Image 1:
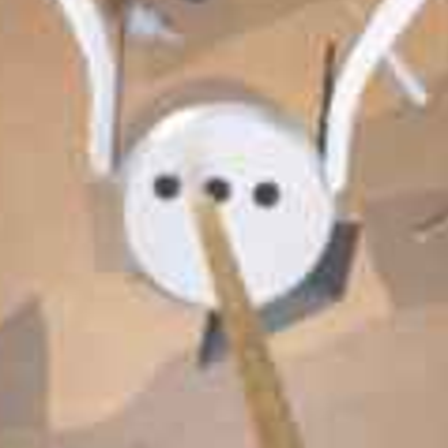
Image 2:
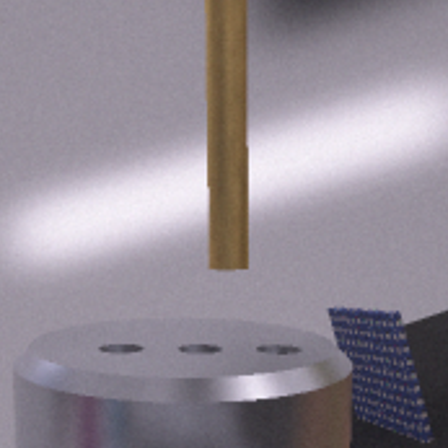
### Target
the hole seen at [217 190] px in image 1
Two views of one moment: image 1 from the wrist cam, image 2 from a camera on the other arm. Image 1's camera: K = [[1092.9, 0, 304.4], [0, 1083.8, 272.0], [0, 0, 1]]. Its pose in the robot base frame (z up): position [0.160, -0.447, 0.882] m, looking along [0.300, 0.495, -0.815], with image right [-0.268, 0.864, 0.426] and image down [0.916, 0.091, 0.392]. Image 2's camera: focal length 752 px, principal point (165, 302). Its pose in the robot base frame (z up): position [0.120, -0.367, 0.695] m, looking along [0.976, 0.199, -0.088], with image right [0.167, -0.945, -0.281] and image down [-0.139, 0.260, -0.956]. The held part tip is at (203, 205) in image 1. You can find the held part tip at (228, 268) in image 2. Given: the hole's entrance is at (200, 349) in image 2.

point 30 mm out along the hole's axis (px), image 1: (231, 235)
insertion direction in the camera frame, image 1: [-0.16, -0.35, 0.92]
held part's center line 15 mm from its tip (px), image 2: (227, 153)
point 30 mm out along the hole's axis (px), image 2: (201, 121)
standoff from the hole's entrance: 10.9 mm
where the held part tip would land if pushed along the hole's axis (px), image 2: (227, 348)
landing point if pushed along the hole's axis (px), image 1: (199, 190)

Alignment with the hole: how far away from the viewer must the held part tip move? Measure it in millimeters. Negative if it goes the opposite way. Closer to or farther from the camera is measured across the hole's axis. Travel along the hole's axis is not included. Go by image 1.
1.1

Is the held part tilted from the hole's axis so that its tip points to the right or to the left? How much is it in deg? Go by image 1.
1° left

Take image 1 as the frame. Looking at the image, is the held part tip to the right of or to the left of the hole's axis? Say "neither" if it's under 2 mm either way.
left

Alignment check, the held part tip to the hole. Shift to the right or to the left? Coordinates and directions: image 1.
right

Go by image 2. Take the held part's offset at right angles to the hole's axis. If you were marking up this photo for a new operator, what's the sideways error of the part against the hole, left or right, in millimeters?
Right, 3.8 mm

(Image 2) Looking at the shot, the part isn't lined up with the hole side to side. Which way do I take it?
Left
